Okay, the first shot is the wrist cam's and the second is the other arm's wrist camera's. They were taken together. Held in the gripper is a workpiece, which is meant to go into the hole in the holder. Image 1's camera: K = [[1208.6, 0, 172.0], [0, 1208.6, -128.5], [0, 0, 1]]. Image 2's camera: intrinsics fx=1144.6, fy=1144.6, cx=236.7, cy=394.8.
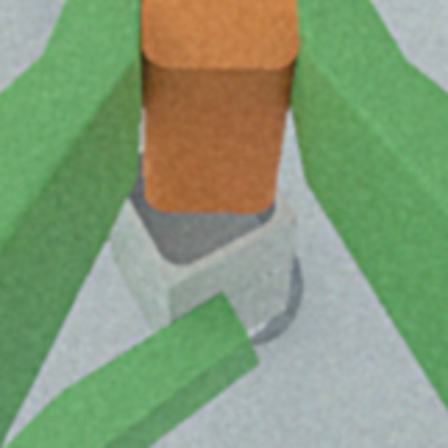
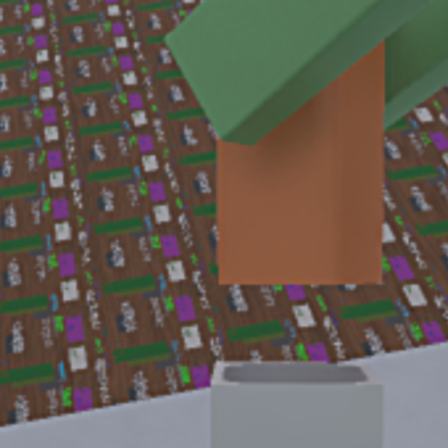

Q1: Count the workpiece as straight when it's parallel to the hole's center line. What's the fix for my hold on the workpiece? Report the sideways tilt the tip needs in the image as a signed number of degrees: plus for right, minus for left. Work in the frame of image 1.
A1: 1.8°

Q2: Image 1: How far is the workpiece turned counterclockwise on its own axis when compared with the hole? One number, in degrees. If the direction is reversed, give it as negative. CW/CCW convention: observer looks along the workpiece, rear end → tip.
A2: -29.2

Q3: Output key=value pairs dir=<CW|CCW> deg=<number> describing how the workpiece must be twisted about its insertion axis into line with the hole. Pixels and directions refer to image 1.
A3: dir=CCW deg=29.2

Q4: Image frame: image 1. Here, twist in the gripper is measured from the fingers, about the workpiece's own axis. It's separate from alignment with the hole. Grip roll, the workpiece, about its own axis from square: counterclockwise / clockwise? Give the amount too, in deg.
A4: 0.0 degrees

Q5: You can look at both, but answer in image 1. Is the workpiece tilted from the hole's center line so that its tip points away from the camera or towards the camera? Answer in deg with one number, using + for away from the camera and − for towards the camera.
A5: -1.3

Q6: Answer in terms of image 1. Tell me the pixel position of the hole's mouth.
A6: (197, 189)

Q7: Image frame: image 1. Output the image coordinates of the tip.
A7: (209, 152)

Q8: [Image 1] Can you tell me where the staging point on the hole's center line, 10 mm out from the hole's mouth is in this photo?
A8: (196, 155)

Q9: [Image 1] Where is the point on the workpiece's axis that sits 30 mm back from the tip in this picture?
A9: (218, 18)

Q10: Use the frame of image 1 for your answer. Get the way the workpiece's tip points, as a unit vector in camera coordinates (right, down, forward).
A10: [-0.01, 0.66, 0.75]

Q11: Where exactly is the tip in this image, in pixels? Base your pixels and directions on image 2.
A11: (301, 283)

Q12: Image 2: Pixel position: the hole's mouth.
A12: (293, 373)

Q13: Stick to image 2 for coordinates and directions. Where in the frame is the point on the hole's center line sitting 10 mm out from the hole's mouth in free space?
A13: (294, 290)

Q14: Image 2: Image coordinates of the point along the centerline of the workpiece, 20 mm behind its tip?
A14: (301, 115)

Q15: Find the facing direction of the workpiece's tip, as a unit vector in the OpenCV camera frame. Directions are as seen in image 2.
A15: [0.00, 0.99, 0.12]

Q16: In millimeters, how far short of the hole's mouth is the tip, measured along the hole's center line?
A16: 10.8 mm

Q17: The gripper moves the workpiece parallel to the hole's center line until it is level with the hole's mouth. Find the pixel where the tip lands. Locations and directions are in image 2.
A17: (300, 371)

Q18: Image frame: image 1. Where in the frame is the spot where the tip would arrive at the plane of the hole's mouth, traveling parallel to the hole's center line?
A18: (209, 190)
